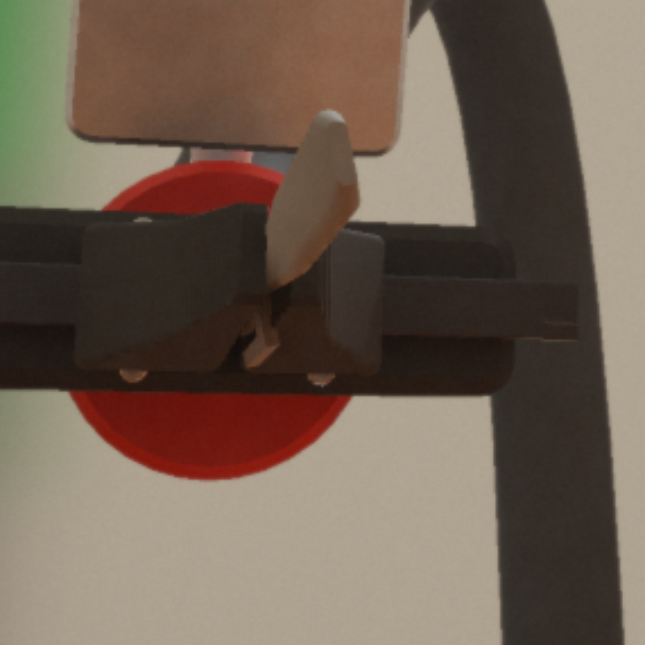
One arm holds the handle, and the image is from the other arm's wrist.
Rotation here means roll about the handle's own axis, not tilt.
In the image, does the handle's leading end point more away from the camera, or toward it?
toward
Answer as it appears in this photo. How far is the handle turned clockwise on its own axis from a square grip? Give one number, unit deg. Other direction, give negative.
-13
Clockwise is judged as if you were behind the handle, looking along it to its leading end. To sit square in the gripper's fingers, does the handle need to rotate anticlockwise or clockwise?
anticlockwise
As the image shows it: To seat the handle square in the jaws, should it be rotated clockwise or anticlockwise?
clockwise
